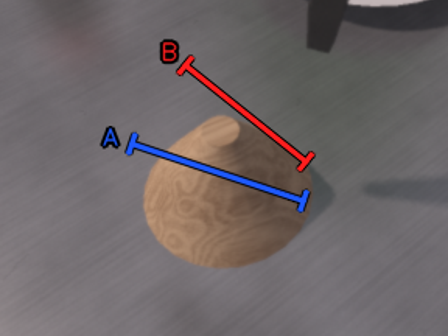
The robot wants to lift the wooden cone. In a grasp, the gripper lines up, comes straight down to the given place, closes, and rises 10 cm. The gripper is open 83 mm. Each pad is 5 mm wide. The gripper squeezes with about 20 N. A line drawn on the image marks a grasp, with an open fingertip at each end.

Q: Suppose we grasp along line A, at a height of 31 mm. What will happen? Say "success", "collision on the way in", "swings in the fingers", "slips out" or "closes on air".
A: slips out
